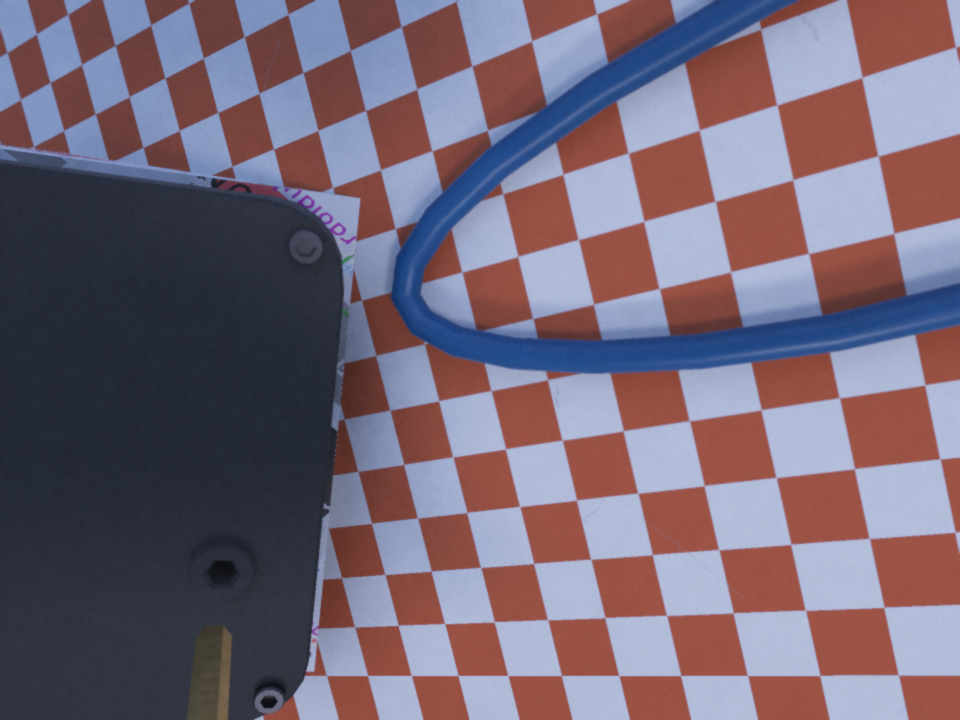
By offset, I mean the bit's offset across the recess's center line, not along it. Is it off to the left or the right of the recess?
right
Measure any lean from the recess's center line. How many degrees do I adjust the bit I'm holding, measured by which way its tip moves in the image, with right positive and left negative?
8°
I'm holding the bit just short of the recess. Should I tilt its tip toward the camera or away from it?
Away from the camera.
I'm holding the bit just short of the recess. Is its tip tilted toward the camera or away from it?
Toward the camera.
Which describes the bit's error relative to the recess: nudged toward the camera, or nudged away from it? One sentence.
It's nudged toward the camera.
